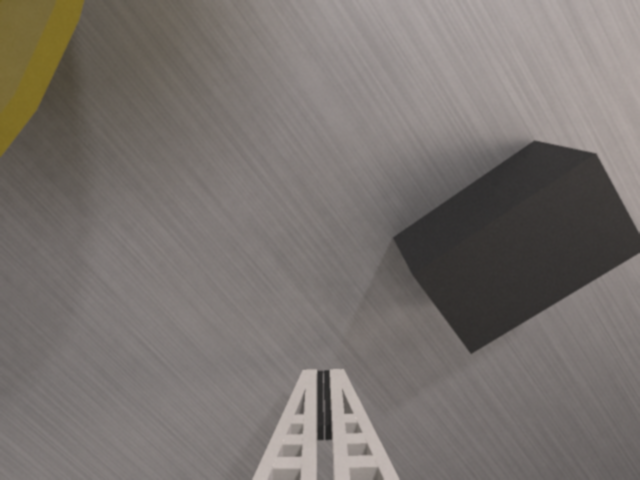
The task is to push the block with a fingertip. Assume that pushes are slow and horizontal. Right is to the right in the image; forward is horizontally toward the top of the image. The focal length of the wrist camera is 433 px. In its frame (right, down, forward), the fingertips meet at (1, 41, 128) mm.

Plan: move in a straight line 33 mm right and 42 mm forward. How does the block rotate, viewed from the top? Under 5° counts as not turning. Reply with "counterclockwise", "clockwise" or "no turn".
clockwise

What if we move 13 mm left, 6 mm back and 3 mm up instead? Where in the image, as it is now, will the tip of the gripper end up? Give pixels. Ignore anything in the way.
(279, 401)

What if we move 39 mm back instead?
(323, 479)
